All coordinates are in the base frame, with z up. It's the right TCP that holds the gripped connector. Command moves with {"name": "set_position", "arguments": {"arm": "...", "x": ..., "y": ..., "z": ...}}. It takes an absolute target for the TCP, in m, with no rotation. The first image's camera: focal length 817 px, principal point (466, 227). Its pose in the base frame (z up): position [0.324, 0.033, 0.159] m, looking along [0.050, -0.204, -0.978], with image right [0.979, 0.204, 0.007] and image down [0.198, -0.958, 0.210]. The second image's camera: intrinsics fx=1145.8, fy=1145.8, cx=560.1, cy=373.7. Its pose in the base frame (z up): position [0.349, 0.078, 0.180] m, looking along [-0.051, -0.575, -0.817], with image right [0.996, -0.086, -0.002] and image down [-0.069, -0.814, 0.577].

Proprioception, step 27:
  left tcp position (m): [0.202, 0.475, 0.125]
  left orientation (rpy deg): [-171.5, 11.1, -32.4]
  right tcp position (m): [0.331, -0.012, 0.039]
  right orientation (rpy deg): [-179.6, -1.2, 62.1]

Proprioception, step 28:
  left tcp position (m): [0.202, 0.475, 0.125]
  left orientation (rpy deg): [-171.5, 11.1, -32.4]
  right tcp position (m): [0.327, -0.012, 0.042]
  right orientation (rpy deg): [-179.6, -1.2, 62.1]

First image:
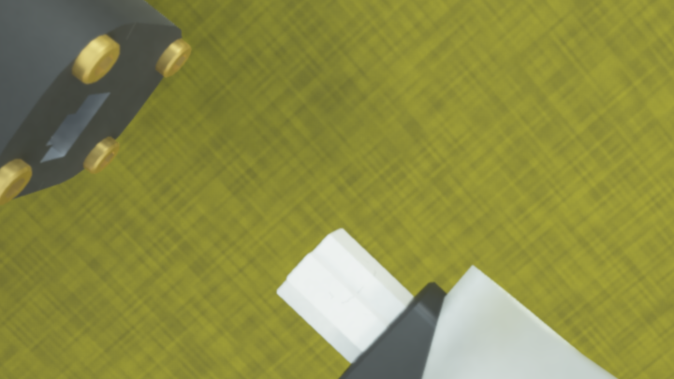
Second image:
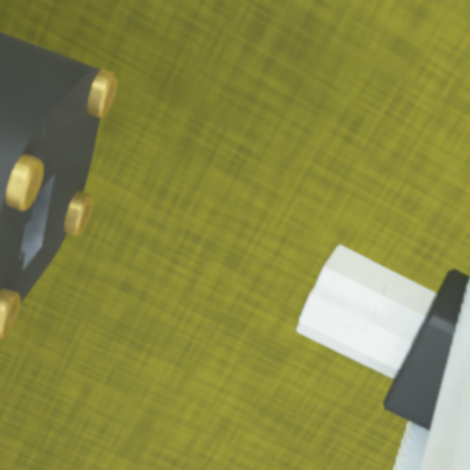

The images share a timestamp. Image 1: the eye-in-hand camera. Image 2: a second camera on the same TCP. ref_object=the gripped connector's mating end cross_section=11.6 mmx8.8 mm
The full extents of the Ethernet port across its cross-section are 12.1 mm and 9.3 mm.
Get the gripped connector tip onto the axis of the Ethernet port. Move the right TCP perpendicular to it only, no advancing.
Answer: {"name": "set_position", "arguments": {"arm": "right", "x": 0.324, "y": -0.018, "z": 0.039}}
